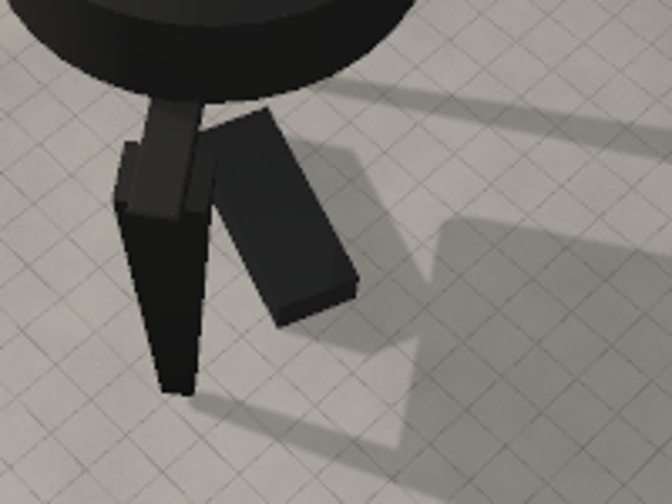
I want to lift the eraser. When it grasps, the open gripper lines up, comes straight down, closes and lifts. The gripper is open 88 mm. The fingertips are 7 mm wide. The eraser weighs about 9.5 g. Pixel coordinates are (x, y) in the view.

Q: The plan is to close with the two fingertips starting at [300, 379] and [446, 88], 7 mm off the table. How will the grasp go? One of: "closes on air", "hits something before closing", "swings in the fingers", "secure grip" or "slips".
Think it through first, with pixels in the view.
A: Way in: clear.
The fingers overlap it by 4 mm from their tips.
They meet a corner or a slope.
That's too steep for friction to hold.
Answer: slips
